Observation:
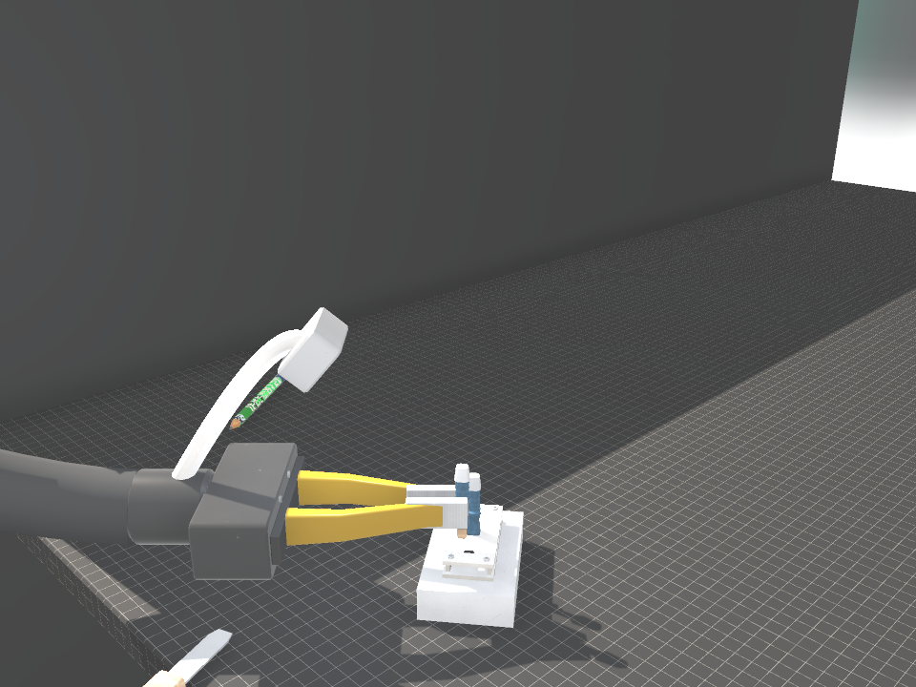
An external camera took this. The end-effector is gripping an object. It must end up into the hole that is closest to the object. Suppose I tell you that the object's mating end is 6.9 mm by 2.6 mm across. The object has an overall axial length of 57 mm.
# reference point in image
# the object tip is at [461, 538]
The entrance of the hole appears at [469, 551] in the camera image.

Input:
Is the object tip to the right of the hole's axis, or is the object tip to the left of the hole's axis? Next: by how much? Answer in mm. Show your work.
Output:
Leading end at [461, 538], hole at [469, 551]
Gap along the axis ≈ 8.7 mm
Pushed straight in, it lands at [461, 548]
Its miss has a component of 7.3 px to the left
Scale that way ≈ 1.41 px/mm
Offset = 7.3 / 1.41 = 5.2 mm
So: Left, 5.2 mm

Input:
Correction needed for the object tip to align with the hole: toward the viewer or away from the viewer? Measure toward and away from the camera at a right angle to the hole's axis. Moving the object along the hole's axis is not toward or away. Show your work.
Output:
Leading end at [461, 538], hole at [469, 551]
Gap along the axis ≈ 8.7 mm
Pushed straight in, it lands at [461, 548]
Its miss has a component of 2.9 px away from the viewer
Scale that way ≈ 0.8 px/mm
Offset = 2.9 / 0.8 = 3.6 mm
So: Toward

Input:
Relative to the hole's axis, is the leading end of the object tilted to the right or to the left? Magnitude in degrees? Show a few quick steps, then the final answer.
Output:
Leading end at [461, 538]
50 mm back along its center line: [462, 475]
If it were straight, that would be at [462, 475]
The difference has a component of 0.0 px to the right
At about 1.46 px/mm, that's 0.0 / 1.46 = 0.0 mm
Its tail end leans asin(0.0 / 50) = 0° that way
So: 0°
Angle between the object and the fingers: 90°
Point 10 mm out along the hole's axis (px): [469, 539]
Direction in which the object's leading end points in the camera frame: [0.00, 0.93, 0.36]
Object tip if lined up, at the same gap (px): [469, 541]
